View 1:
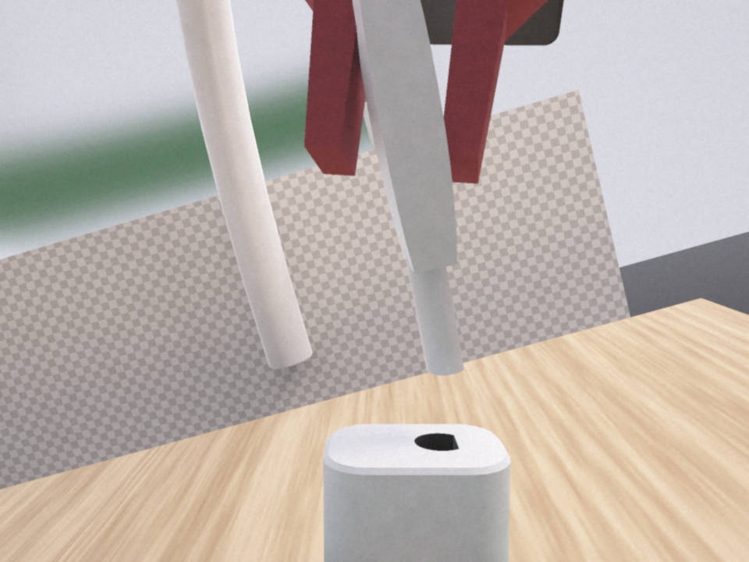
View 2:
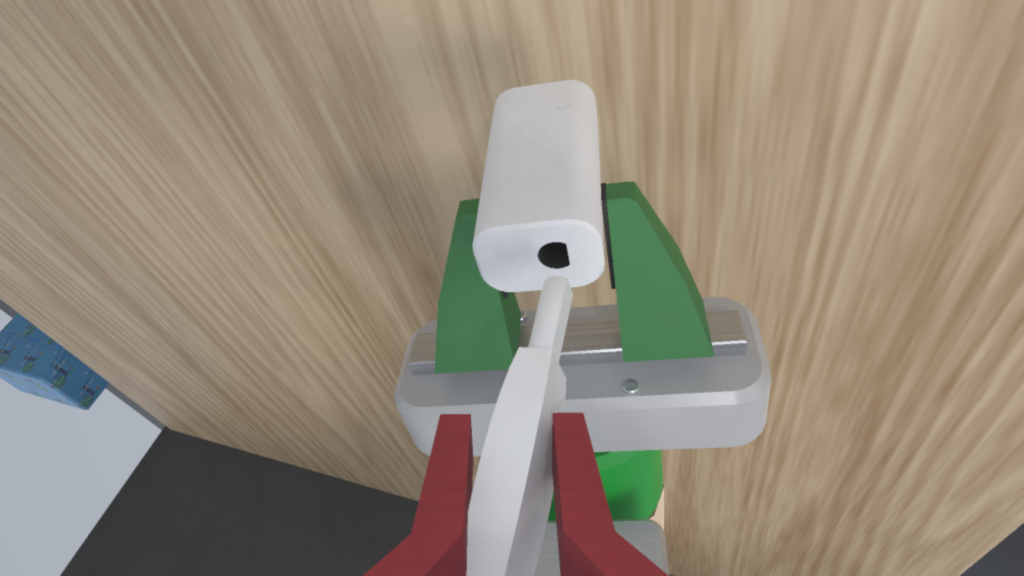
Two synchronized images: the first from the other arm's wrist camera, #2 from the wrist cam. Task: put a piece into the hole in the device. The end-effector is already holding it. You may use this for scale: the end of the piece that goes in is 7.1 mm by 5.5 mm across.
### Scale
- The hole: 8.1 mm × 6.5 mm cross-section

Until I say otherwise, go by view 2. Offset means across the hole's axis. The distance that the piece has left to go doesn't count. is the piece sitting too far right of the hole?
yes
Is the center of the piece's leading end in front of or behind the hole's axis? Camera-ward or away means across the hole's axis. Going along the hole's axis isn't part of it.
in front
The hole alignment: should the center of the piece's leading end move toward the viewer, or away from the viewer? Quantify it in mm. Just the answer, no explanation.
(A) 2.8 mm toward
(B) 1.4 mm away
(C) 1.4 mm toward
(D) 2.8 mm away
D
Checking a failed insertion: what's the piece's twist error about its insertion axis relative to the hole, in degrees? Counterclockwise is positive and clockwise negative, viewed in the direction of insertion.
4°
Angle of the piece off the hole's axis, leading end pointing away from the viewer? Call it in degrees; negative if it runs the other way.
-11
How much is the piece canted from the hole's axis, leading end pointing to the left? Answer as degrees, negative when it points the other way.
-10
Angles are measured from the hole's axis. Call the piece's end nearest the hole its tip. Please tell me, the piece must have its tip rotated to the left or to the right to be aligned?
To the left.
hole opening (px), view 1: (440, 441)
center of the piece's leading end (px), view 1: (448, 366)
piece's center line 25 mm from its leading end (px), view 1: (421, 215)
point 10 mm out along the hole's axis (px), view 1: (440, 380)
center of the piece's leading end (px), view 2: (560, 285)
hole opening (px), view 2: (556, 255)
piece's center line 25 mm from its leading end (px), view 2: (535, 397)
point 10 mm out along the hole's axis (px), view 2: (555, 289)
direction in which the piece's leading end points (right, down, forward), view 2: [0.22, -0.83, 0.51]
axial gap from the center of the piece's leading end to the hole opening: 11.5 mm
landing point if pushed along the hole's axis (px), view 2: (561, 246)
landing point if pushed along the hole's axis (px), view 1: (447, 436)
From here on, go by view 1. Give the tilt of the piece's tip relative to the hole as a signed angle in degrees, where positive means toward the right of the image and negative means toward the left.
+10°
